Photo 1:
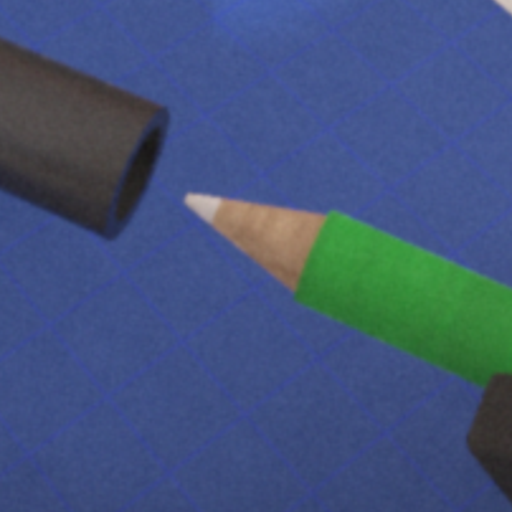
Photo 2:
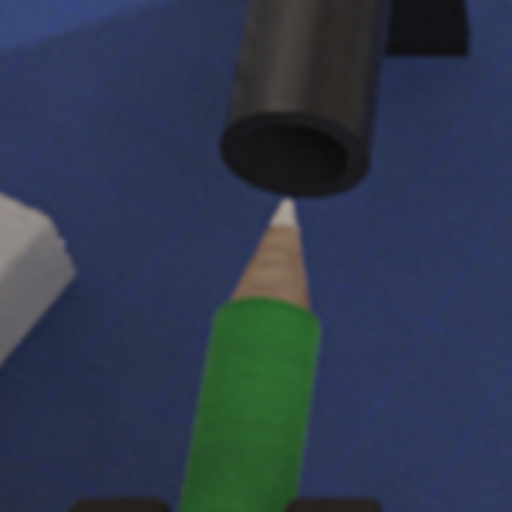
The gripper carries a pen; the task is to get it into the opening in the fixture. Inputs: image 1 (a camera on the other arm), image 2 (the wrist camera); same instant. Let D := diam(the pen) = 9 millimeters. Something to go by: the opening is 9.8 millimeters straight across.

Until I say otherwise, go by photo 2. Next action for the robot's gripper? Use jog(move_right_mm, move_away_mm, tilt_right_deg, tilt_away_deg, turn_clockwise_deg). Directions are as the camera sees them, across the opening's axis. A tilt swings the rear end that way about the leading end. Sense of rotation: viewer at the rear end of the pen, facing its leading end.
jog(0.1, -0.3, 0, 0, 0)
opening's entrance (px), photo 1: [138, 173]
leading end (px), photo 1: [186, 198]
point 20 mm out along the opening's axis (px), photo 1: [336, 261]
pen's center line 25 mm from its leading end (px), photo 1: [441, 313]
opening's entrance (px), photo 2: [295, 156]
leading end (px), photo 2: [287, 203]
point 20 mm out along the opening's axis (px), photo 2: [266, 344]
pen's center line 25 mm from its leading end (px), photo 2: [246, 452]
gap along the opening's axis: 5.1 mm
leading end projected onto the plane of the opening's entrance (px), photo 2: [294, 158]
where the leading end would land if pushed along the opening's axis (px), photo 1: [137, 176]

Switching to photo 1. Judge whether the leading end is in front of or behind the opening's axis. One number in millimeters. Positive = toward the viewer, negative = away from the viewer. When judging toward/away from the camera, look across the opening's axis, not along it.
-0.2

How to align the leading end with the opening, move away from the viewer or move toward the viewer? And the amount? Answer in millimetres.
toward, 0.2 mm
